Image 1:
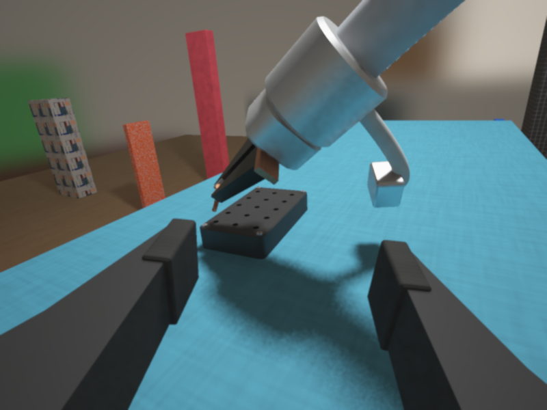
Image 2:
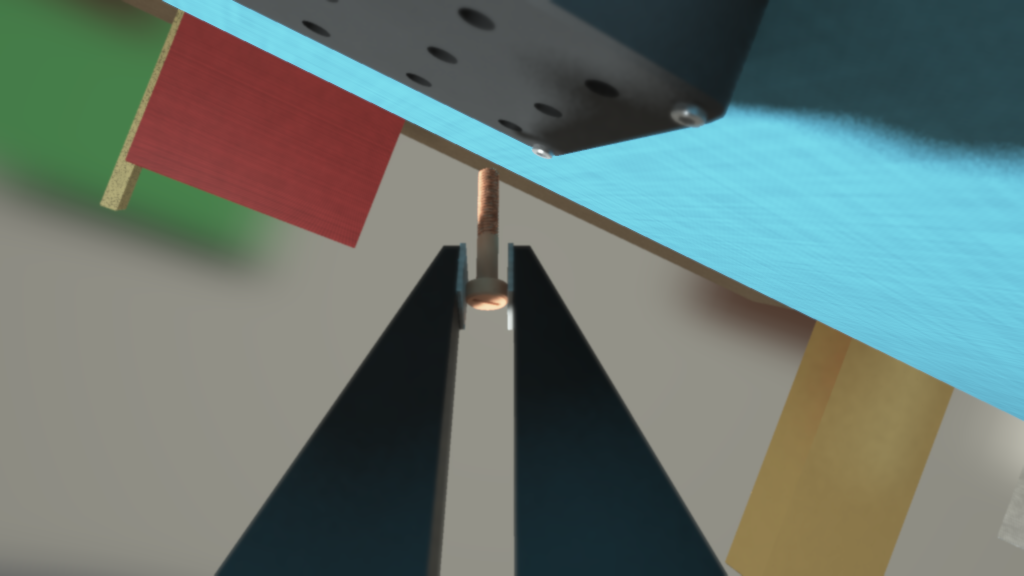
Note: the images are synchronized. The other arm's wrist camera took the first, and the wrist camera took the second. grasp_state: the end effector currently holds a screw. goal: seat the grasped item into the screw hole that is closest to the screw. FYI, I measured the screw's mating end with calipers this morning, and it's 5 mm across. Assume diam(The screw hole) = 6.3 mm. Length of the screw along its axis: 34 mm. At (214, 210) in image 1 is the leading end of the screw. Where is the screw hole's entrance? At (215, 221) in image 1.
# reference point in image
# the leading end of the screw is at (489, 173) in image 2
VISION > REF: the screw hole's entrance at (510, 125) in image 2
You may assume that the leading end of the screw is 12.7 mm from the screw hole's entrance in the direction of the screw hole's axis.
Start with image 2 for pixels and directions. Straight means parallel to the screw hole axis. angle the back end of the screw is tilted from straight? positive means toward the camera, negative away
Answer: +27°

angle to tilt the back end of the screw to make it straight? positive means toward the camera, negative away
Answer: -27°

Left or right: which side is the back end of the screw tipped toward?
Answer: Right

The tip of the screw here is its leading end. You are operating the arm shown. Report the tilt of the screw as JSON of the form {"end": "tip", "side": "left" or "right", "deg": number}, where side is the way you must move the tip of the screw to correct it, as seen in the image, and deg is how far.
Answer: {"end": "tip", "side": "right", "deg": 17}
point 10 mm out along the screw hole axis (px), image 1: (214, 212)
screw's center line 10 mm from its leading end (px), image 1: (216, 203)
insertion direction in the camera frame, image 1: [0.07, 0.93, 0.37]
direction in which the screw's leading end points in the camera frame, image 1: [-0.31, 0.68, 0.66]
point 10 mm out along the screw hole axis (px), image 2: (495, 164)
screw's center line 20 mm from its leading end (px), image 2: (487, 246)
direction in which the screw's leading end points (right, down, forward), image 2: [0.00, -0.91, 0.41]
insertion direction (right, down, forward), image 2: [0.36, -0.93, 0.02]
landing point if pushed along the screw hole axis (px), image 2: (508, 124)
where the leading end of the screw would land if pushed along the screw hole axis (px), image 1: (215, 221)

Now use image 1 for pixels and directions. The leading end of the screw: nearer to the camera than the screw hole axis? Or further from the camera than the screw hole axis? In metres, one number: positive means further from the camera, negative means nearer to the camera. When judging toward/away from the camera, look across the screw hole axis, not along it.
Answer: 0.0006
